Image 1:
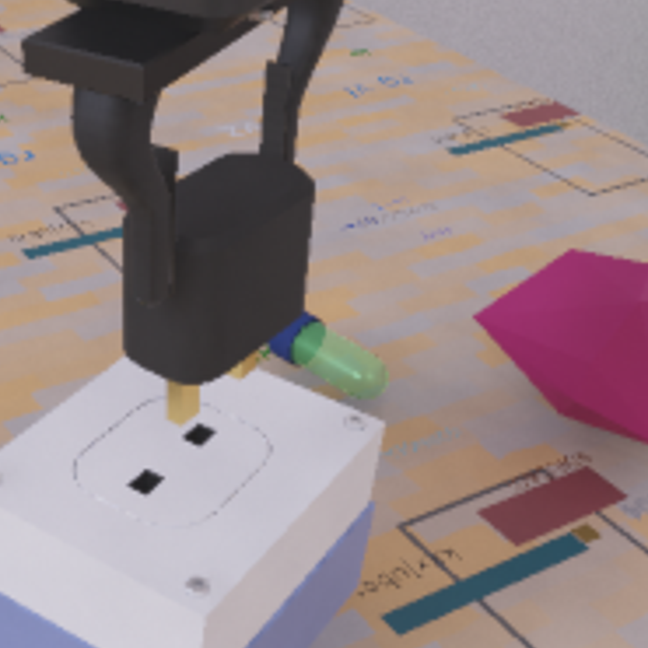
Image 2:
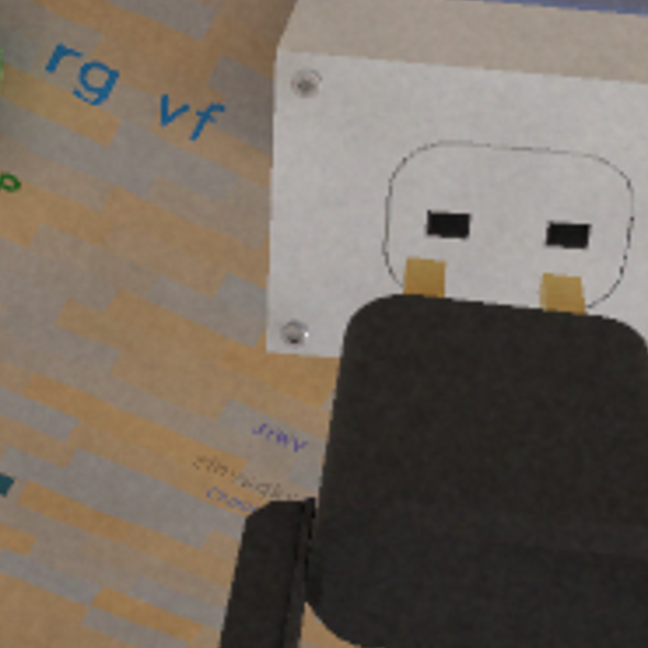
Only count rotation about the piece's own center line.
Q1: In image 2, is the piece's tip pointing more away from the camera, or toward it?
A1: Away
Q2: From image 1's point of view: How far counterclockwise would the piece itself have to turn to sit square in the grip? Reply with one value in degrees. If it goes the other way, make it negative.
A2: 7
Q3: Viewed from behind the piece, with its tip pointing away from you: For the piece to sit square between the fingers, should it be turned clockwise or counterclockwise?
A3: Counterclockwise
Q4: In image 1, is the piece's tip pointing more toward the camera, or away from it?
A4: Away
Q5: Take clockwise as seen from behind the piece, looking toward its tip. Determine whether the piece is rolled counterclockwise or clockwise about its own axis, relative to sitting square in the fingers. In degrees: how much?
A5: 7 degrees clockwise
